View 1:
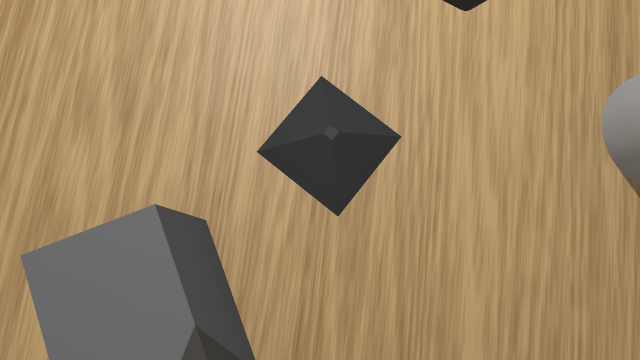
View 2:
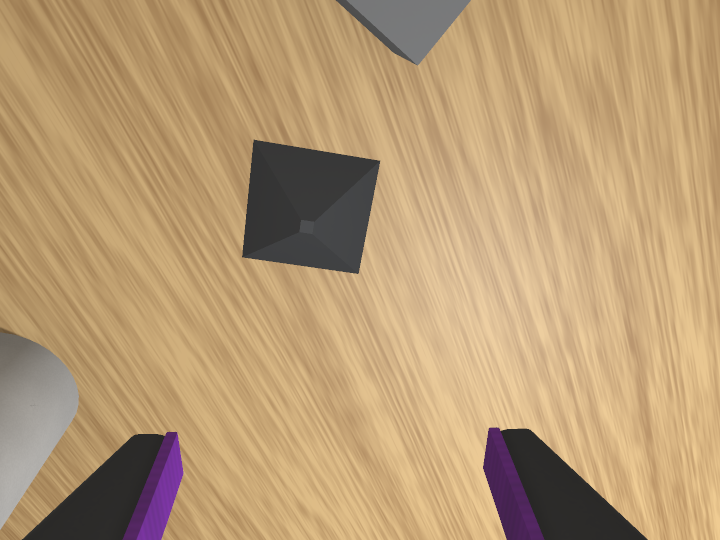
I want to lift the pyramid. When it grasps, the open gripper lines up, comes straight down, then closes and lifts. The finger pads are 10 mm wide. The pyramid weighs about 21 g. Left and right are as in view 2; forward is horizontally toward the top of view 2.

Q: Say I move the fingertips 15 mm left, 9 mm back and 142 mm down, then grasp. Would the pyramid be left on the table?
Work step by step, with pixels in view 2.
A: Open fingertips: (233, 229) and (364, 229)
Their height above the table: 17 mm
Way in: clear.
The fingers overlap it by 5 mm from their tips.
They meet a corner or a slope.
That's too steep for friction to hold.
Answer: Yes
